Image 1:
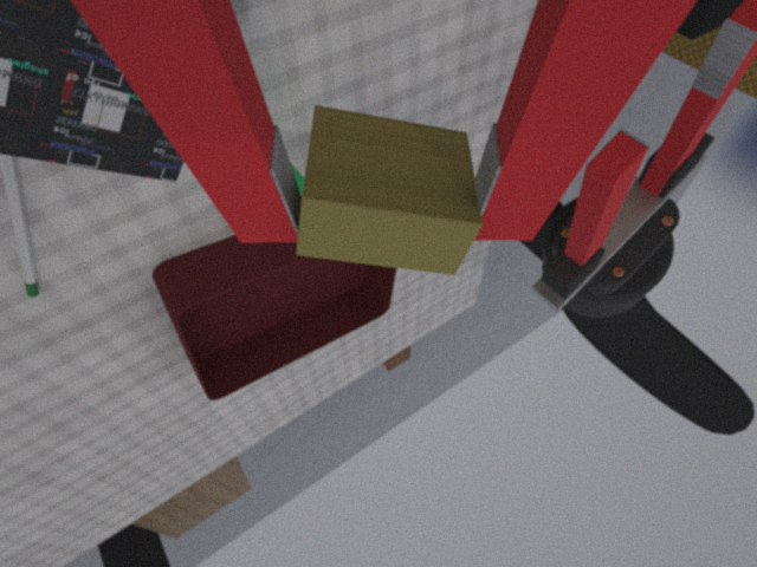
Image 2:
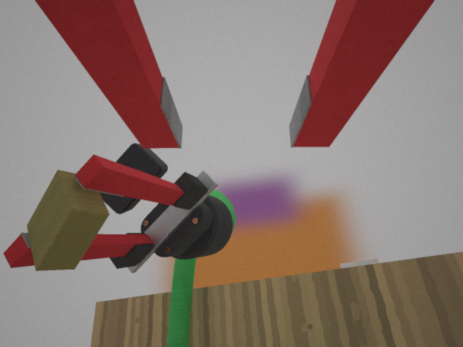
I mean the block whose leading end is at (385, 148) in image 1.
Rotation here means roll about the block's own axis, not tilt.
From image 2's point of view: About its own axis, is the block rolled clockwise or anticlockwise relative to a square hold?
anticlockwise

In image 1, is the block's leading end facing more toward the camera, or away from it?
away

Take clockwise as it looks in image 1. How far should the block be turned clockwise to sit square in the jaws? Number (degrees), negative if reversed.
-12

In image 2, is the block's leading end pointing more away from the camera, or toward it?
toward

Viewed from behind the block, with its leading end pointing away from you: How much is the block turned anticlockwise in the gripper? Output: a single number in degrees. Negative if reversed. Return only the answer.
-12
